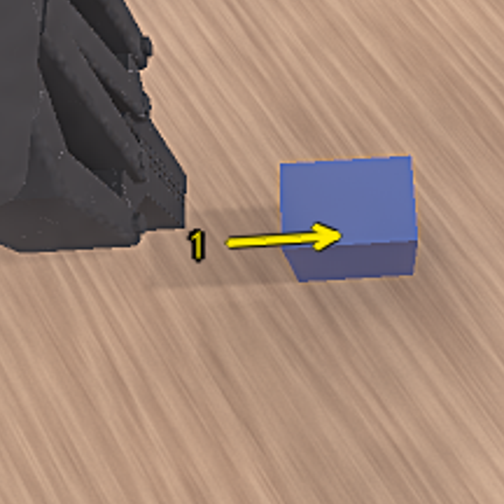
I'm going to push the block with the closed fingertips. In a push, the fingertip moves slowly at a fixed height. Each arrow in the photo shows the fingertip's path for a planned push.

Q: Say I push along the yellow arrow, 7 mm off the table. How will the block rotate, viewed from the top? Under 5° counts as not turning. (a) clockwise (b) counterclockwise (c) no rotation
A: c
